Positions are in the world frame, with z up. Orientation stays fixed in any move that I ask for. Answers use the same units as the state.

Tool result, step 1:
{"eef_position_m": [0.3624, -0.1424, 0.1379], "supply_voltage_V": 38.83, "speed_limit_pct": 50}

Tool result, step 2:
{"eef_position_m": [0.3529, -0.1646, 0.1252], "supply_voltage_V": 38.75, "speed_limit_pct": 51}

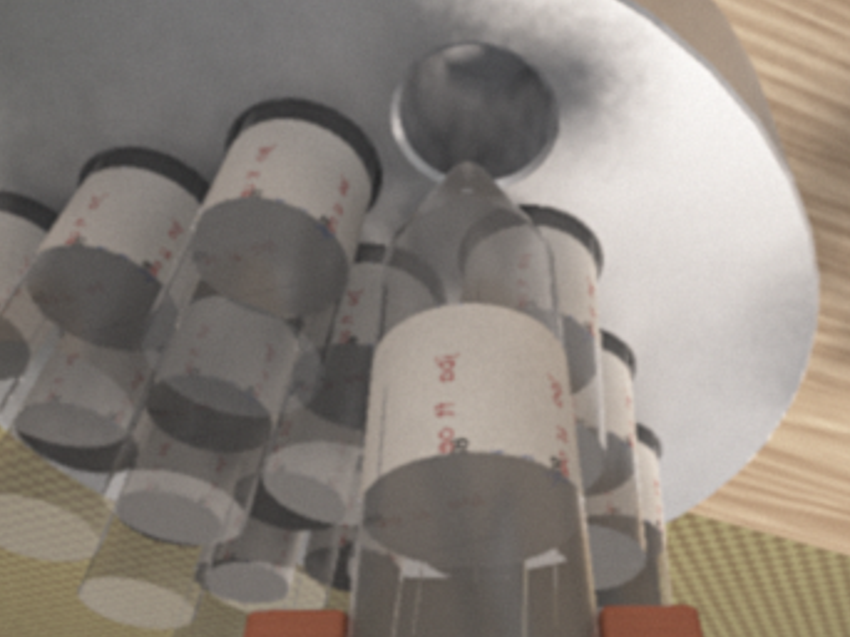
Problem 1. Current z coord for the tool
0.1252 m
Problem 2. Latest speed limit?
51%
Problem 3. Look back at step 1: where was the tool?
[0.3624, -0.1424, 0.1379]
